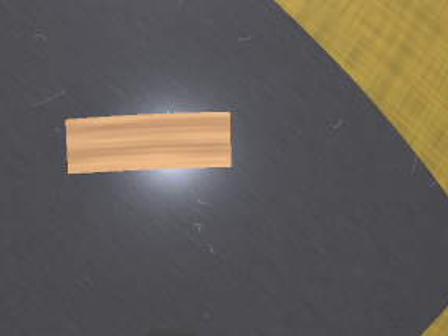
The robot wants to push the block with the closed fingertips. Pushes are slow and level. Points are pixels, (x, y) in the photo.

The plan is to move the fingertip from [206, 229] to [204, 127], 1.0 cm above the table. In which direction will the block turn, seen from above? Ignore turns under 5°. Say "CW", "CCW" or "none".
CCW
